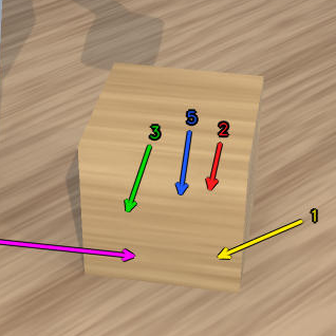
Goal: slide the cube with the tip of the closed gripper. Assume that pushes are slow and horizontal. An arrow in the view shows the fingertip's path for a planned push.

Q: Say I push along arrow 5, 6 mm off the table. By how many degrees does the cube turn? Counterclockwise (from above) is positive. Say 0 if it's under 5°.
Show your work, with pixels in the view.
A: The push goes from (189, 132) to (180, 192).
In the view, it goes mostly down.
The center of mass is at (174, 174). Projected to the push's height, it's at (174, 220).
The push's line passes through the center of mass.
Pushing down, through the center of mass, slides it with almost no turn.
Answer: 0
